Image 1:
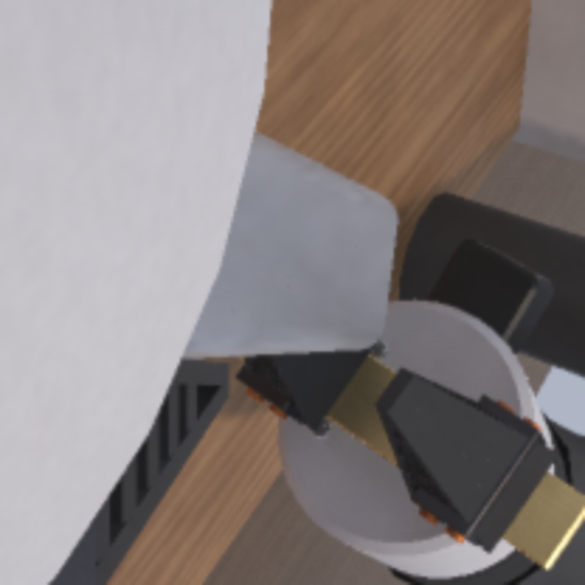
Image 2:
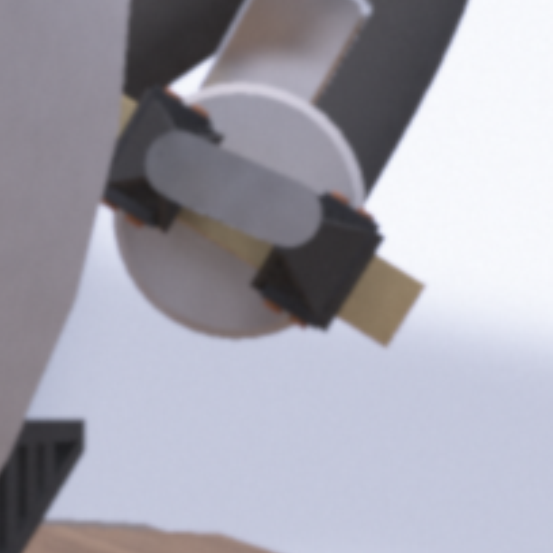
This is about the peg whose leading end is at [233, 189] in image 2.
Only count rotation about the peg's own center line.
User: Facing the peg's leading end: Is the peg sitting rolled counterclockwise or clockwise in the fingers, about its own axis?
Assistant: counterclockwise
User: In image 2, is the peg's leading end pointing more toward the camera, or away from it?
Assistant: toward
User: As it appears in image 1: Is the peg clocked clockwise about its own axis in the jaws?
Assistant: yes
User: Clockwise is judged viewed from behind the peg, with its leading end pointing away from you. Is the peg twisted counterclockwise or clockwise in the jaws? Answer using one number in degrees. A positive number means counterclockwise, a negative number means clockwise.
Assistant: -7.9
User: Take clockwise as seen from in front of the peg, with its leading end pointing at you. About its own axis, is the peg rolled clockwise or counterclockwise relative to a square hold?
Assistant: counterclockwise
